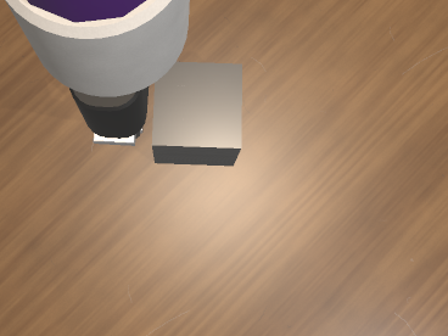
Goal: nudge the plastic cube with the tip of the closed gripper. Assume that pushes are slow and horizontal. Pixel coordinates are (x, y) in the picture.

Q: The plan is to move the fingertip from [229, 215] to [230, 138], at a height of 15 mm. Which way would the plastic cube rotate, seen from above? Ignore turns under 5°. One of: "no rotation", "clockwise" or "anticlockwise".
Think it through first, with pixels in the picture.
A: In the picture, it goes mostly up.
The center of mass is at [196, 116]. Projected to the push's height, it's at [195, 121].
The push's line passes right of the center of mass.
Pushing up, right of the center of mass, turns it counterclockwise.
Answer: anticlockwise
